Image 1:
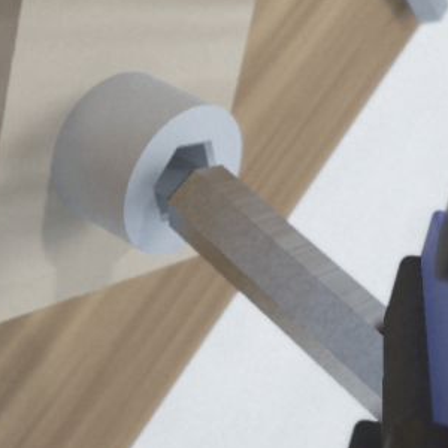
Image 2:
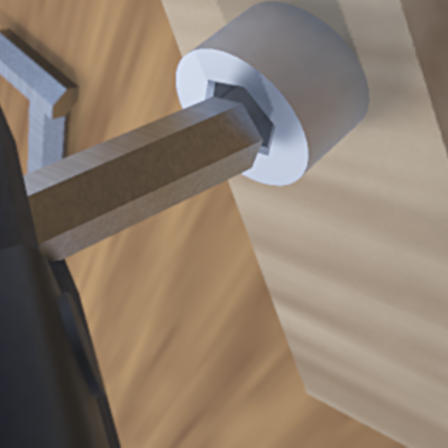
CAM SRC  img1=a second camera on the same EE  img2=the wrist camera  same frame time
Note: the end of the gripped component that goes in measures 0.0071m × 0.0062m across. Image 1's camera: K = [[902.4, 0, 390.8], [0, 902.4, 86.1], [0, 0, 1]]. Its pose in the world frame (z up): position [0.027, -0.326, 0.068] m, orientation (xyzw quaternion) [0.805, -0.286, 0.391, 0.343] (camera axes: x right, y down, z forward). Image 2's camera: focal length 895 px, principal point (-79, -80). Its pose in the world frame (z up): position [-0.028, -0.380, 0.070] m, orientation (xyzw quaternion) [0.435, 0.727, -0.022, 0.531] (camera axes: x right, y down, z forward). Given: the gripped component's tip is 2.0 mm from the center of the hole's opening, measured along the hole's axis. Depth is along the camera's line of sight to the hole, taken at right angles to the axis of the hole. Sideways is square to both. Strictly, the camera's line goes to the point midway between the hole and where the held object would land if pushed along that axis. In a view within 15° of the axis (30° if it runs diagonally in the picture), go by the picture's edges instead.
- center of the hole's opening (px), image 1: (186, 180)
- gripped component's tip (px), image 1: (192, 192)
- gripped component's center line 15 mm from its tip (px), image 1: (310, 297)
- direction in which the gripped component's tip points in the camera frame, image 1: [-0.74, -0.54, 0.39]
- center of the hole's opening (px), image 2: (237, 117)
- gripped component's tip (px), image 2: (235, 130)
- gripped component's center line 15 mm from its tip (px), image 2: (113, 185)
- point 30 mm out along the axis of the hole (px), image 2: (2, 311)
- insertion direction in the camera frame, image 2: [0.79, -0.43, 0.44]
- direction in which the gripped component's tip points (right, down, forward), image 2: [0.86, -0.20, 0.47]
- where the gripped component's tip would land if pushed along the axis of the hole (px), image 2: (248, 119)
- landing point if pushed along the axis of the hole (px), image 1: (176, 183)
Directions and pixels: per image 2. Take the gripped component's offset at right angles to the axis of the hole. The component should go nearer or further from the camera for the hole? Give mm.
Further, 1.1 mm.
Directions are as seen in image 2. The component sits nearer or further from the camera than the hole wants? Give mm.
Nearer, 1.1 mm.
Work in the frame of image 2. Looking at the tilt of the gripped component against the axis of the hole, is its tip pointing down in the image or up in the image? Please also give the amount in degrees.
11 degrees down
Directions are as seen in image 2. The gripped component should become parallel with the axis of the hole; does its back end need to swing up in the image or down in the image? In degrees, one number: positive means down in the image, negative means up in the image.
11
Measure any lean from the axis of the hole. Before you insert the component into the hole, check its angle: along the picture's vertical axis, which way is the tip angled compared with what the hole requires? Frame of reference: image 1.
Up
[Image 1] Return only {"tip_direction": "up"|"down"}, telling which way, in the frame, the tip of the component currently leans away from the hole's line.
{"tip_direction": "up"}
